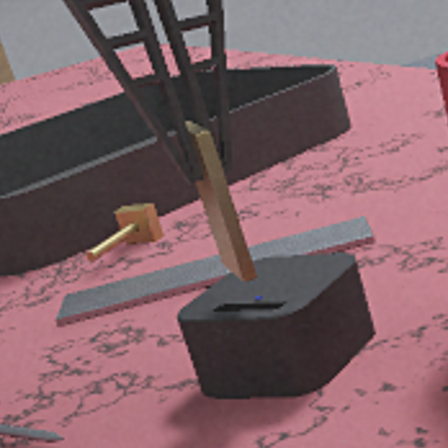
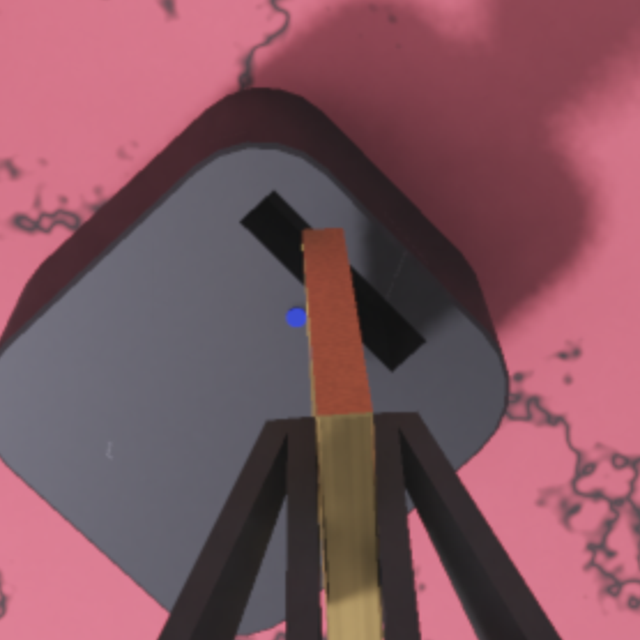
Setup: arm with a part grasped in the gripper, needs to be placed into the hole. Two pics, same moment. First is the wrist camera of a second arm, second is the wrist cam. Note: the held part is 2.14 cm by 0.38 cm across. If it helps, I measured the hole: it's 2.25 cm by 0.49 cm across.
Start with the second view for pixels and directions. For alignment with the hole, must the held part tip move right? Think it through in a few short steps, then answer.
Leading end at [328, 335], hole at [333, 282]
Gap along the axis ≈ 10.1 mm
Pushed straight in, it lands at [325, 298]
Its miss has a component of 9.4 px left
Scale that way ≈ 9.91 px/mm
Offset = 9.4 / 9.91 = 0.9 mm
=> yes
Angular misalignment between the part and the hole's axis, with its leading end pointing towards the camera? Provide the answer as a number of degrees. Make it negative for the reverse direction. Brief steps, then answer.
If it were straight, the part would be seen about 22° from end-on
It's seen about 22° from end-on
Its rear end leans 22 - 22 = 0°
=> 0
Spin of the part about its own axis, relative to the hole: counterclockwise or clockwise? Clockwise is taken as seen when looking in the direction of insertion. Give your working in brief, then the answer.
Across its leading end, its midline runs from [307, 337] to [348, 334]
Matched to the hole, that would run from [313, 349] to [342, 322]
So it's rolled about 41° clockwise
=> clockwise
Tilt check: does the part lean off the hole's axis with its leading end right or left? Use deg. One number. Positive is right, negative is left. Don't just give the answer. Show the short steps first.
Leading end at [328, 335]
30 mm back along its center line: [343, 481]
If it were straight, that would be at [337, 482]
The difference has a component of 6.4 px right
At about 13.1 px/mm, that's 6.4 / 13.1 = 0.5 mm
Its rear end leans asin(0.5 / 30) = 1° that way, so its leading end points left
=> -1
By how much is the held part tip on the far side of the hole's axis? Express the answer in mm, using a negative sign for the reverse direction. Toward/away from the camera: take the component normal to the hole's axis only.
1.6
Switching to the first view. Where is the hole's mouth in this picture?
[248, 306]
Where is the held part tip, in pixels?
[239, 271]
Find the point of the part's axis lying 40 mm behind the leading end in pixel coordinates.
[194, 133]
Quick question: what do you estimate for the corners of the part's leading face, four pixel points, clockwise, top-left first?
[223, 265], [235, 260], [257, 278], [244, 283]
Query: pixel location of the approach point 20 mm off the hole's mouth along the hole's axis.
[228, 240]
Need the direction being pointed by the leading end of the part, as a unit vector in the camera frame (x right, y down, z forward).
[0.21, 0.90, 0.38]
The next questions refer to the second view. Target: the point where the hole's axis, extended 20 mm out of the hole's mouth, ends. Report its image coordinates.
[340, 359]
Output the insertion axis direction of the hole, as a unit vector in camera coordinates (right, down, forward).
[-0.06, -0.22, 0.97]
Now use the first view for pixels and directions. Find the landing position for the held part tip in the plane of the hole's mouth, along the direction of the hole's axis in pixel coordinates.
[250, 304]
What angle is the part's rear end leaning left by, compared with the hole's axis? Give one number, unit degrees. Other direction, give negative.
1
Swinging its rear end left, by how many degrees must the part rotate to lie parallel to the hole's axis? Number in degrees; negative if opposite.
-1
